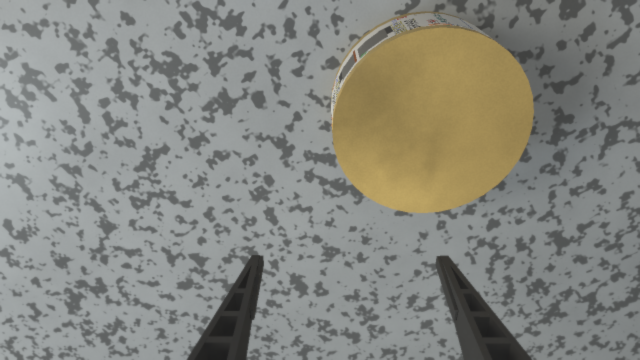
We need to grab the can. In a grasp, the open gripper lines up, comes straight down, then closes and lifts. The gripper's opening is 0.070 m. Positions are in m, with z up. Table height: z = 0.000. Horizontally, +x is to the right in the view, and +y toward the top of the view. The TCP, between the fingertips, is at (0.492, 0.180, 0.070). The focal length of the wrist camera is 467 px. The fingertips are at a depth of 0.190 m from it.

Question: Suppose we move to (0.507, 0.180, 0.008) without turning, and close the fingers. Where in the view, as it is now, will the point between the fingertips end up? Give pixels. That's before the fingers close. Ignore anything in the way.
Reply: (374, 184)

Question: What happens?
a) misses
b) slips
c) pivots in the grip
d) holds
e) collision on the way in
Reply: e
